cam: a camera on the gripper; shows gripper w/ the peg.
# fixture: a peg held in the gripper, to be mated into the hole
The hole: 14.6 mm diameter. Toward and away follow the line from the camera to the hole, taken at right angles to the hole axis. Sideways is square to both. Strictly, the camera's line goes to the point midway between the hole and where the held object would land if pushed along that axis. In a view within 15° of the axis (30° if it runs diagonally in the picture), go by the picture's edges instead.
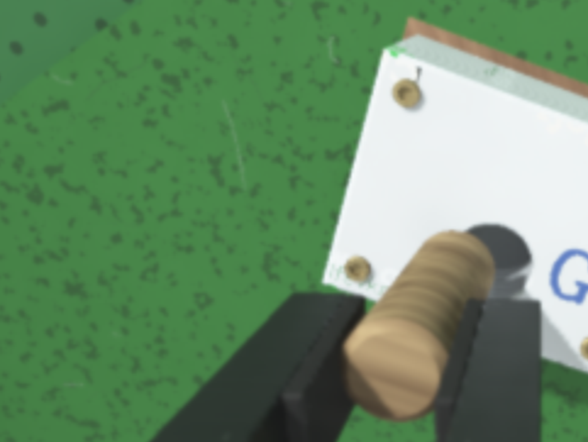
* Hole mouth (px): [492, 264]
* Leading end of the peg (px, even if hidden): [455, 267]
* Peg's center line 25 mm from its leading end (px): [430, 311]
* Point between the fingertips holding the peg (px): [418, 336]
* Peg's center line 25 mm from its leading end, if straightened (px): [433, 317]
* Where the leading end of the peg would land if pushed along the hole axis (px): [457, 263]
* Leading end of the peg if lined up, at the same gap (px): [491, 268]

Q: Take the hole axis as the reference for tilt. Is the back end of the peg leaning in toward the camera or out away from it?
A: toward

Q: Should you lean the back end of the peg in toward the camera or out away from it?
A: away

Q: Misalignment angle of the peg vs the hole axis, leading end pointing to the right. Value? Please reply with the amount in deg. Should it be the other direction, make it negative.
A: 1.8
